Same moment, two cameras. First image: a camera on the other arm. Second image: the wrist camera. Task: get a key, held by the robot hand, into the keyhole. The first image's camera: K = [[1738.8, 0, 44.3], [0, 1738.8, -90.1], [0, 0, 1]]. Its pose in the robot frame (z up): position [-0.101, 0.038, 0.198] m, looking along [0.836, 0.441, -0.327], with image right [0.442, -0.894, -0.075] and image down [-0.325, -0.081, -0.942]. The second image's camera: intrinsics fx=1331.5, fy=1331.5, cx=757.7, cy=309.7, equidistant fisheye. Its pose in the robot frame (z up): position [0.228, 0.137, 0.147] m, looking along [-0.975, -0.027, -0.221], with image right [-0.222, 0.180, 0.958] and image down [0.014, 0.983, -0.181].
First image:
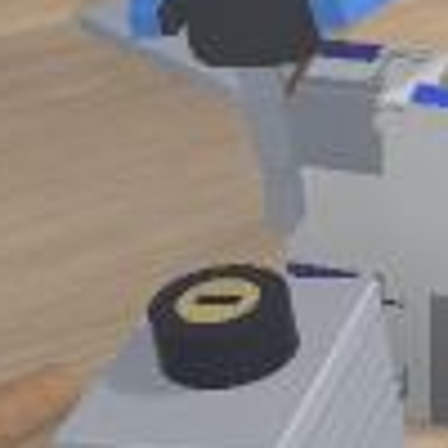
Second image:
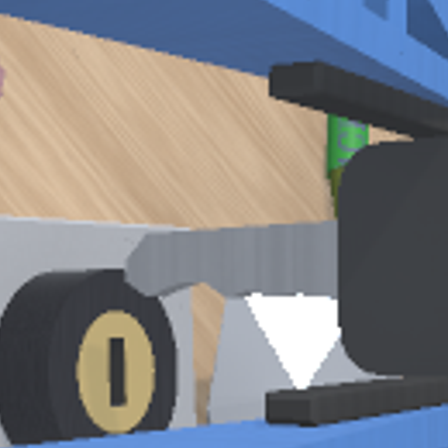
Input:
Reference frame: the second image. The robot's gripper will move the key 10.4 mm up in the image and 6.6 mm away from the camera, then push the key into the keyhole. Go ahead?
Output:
Not yet. That move goes the wrong way. Tilt the key's back end 5° away from the camera, pivoting on its leading end. Move the key 10.4 mm down in the image and 6.6 mm away from the camera. Then slide it straight in.

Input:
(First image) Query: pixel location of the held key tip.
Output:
(285, 233)

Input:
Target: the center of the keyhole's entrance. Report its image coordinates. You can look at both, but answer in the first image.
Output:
(217, 300)

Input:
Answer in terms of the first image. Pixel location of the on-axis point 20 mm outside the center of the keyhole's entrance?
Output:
(192, 183)

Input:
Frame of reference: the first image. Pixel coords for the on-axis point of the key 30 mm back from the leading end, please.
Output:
(254, 45)

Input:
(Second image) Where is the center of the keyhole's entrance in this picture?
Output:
(117, 372)

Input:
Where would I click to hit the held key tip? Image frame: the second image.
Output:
(134, 270)

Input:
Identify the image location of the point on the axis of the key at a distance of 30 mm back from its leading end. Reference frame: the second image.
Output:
(374, 259)

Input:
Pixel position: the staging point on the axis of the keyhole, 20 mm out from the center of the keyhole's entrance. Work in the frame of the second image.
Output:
(266, 372)

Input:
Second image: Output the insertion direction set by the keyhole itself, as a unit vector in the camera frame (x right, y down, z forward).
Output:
[-0.97, 0.02, 0.22]

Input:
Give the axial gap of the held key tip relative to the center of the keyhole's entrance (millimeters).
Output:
8.3 mm

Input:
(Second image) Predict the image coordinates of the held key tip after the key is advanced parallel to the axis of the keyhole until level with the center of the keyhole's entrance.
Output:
(75, 273)

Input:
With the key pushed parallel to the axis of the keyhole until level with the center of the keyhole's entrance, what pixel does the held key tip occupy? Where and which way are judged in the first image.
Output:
(295, 281)

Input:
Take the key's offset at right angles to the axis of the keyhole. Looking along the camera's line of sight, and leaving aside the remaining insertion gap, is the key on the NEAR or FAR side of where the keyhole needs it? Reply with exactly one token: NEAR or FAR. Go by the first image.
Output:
FAR

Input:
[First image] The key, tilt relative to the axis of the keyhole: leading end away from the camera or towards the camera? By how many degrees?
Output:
Towards, 5°

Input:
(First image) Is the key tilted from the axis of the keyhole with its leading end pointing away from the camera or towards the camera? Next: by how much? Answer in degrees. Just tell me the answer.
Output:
Towards, 5°
